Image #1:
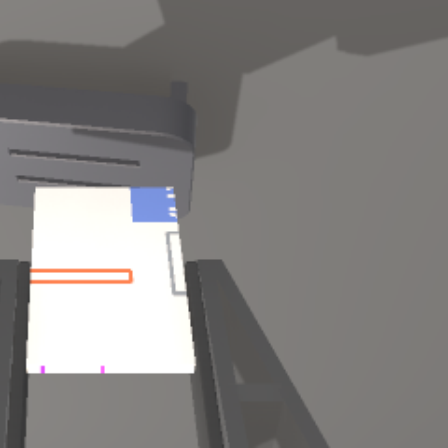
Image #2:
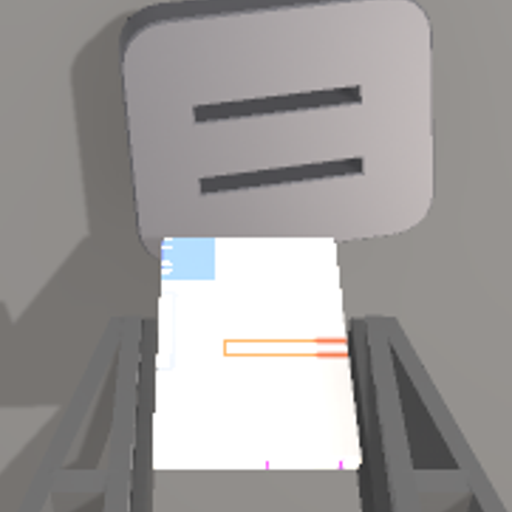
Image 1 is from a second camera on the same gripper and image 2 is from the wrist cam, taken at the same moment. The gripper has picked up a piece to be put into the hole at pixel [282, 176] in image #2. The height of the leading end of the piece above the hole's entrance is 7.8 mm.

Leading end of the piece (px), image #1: (104, 191)
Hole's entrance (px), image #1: (74, 158)
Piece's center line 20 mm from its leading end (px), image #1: (107, 293)
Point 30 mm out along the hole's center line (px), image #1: (49, 328)
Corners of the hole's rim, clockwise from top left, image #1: (9, 149), (139, 161), (139, 167), (11, 155)
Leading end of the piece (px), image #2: (248, 241)
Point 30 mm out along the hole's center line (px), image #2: (331, 298)
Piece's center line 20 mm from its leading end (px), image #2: (253, 369)
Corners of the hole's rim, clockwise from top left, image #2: (200, 179), (361, 158), (362, 173), (201, 194)
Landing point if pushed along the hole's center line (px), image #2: (239, 212)
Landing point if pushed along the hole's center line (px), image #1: (108, 149)
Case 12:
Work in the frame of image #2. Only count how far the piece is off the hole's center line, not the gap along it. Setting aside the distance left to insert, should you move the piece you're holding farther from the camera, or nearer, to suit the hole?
Nearer
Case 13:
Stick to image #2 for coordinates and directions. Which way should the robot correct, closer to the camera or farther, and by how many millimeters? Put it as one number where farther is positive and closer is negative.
-3.3 mm
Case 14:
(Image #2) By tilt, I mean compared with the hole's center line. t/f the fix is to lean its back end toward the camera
true
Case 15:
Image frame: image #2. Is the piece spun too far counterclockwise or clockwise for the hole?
Clockwise
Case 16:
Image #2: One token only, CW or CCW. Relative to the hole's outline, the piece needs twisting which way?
CCW
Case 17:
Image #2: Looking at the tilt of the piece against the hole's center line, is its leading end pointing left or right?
Right
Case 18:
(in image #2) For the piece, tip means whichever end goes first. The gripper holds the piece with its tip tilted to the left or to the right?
The tip is tilted to the right.
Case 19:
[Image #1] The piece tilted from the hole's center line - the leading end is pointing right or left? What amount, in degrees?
6° left
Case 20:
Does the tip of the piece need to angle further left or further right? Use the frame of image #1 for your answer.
Further right
